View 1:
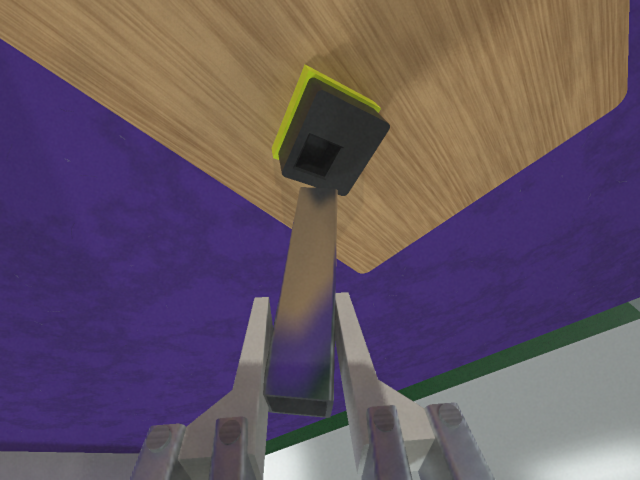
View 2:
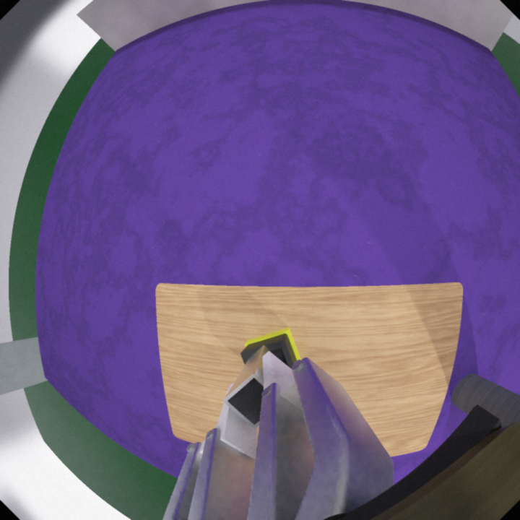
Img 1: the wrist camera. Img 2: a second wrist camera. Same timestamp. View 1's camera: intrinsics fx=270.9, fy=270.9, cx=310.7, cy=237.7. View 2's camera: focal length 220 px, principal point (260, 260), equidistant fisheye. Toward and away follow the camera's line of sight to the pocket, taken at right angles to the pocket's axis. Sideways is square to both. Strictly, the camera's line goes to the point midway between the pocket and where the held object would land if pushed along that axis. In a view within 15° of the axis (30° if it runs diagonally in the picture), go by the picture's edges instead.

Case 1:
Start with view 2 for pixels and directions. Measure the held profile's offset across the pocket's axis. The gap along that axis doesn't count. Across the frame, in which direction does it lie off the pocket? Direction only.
left

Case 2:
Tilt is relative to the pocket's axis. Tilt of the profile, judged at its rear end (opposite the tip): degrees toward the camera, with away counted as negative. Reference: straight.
14°

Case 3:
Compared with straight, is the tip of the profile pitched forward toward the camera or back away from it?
The tip is pitched back away from the camera.

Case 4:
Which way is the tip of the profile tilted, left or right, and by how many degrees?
Left, 4 degrees

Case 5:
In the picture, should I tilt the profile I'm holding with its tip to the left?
No

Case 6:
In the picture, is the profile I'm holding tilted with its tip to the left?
Yes

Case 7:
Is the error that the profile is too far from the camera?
No

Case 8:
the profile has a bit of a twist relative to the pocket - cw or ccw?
ccw

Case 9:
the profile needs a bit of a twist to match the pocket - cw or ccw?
cw
